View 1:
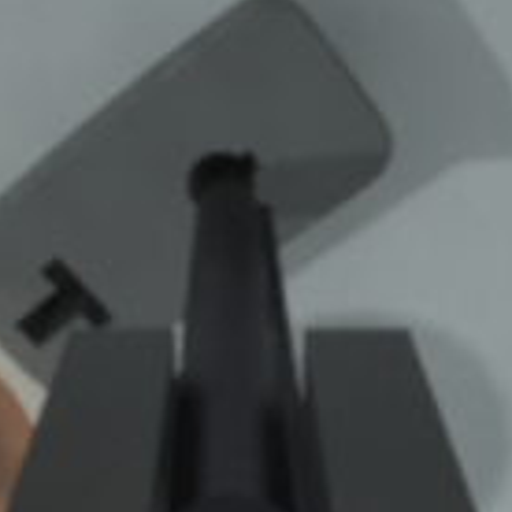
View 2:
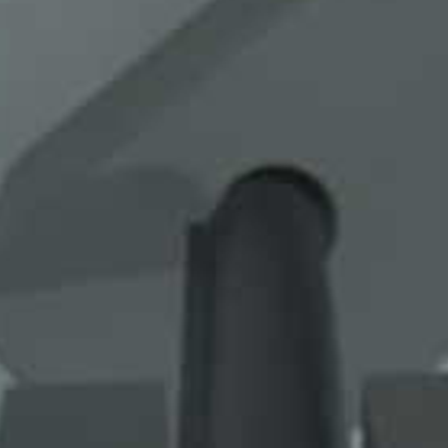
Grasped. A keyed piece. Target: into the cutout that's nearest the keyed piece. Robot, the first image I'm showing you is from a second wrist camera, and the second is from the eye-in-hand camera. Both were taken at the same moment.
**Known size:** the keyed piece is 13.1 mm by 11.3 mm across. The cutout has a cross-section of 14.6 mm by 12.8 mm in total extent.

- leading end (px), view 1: (228,211)
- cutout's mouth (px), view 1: (221,184)
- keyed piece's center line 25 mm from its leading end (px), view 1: (228,262)
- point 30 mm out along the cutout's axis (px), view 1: (216,243)
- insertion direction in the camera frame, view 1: [-0.08, -0.51, 0.86]
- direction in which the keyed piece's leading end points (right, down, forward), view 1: [-0.10, -0.49, 0.87]
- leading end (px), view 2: (264,234)
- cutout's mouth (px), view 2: (276,224)
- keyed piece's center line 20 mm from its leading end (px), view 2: (268,307)
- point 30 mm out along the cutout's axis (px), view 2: (288,324)
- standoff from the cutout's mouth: 9.5 mm
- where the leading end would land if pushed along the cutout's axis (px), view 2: (261,206)
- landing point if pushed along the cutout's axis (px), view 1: (228,194)
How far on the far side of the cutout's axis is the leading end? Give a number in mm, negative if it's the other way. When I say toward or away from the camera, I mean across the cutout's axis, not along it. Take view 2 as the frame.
-2.1
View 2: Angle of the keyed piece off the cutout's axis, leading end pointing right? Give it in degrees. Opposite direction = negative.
1
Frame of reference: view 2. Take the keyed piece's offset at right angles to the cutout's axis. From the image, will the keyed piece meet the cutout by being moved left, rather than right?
No
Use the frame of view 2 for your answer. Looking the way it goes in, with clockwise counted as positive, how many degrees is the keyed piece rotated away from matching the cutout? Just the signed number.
+38
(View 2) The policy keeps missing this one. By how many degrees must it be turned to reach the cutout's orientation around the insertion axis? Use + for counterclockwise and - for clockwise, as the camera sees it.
38°
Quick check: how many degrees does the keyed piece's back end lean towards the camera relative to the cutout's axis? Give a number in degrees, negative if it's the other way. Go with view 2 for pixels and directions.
-1
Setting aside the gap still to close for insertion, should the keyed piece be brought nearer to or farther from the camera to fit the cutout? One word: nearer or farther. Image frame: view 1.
nearer
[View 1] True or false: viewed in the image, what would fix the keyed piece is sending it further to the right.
False
